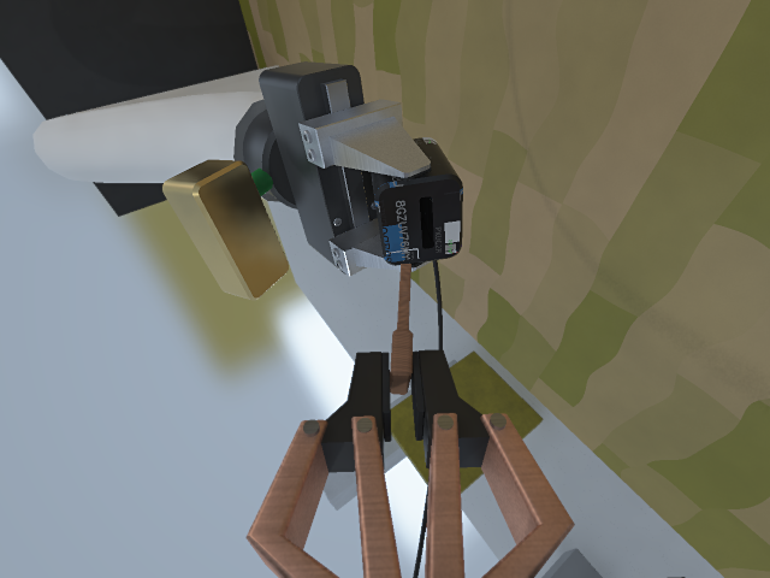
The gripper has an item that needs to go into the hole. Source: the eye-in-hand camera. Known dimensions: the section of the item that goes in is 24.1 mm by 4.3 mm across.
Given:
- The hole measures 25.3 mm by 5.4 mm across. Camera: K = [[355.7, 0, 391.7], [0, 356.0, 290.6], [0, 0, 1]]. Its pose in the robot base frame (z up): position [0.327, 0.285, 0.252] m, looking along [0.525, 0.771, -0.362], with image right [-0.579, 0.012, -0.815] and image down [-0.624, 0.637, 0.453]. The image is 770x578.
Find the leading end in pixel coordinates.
(404, 277)
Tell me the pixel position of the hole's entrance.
(427, 224)
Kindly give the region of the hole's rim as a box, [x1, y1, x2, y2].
[419, 196, 434, 249]
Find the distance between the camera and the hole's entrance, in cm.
15.9 cm
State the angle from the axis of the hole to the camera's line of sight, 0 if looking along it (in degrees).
30°
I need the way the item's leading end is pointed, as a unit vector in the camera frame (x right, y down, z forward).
[0.06, -0.87, 0.49]
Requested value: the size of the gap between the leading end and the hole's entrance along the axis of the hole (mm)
16.7 mm
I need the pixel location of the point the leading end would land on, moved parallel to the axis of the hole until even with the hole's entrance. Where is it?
(400, 256)
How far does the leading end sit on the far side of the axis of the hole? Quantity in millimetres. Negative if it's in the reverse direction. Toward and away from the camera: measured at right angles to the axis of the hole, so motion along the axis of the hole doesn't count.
12.4
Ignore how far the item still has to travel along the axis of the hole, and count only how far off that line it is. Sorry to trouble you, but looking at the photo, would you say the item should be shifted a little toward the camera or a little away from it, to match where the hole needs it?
toward
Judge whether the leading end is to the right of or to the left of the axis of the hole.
Left
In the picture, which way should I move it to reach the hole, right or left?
right
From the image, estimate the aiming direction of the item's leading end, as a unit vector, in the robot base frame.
[0.77, -0.17, -0.62]
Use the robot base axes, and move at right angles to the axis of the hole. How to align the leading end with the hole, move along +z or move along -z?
-z
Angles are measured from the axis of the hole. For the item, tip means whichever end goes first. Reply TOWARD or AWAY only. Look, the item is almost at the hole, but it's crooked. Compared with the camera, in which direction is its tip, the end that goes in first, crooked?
TOWARD
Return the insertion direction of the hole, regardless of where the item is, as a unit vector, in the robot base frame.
[0.85, 0.20, -0.48]
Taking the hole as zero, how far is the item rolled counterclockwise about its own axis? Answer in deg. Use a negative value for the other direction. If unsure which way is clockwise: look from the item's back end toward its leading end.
-7
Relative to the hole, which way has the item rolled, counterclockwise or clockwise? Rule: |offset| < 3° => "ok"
Clockwise
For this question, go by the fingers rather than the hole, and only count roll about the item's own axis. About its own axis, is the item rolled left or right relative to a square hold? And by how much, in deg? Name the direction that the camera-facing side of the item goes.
Right, 1°
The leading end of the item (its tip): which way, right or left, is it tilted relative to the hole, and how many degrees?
Right, 14°
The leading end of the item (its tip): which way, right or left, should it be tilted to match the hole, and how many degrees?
Left, 14°
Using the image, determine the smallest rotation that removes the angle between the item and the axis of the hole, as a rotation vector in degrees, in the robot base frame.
[12, -9, 18]
